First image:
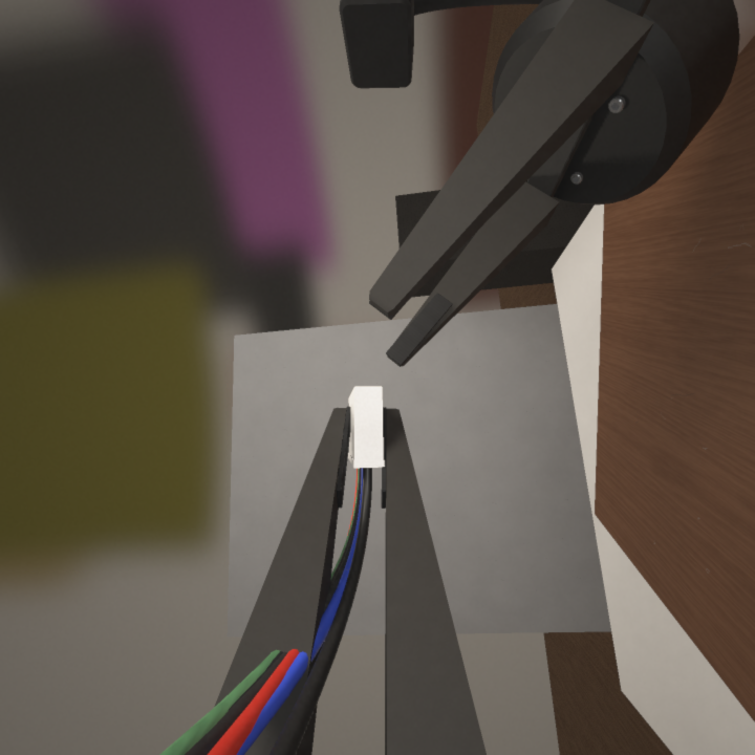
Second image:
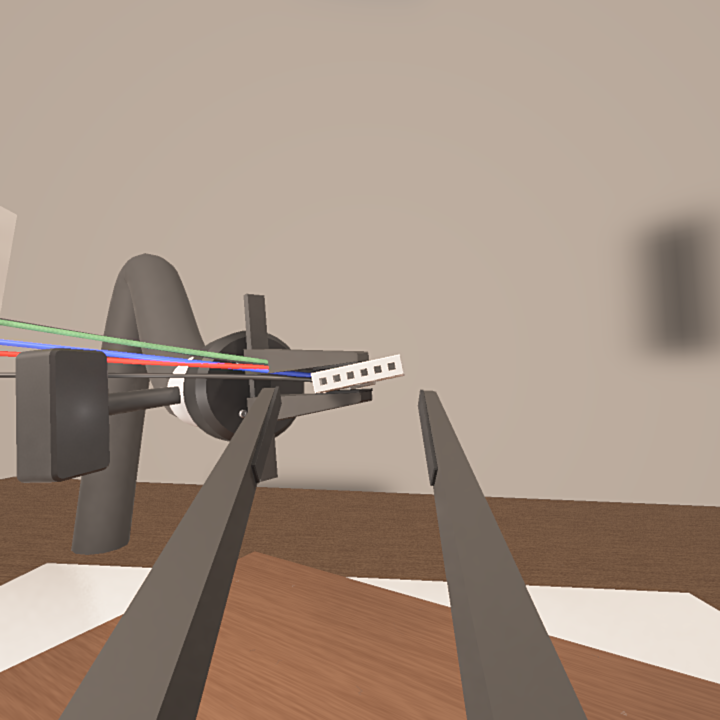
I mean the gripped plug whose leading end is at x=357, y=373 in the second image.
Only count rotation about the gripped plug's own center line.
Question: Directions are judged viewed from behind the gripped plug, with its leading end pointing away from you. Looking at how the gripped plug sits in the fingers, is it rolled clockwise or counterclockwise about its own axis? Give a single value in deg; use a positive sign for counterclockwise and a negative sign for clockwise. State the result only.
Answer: -7
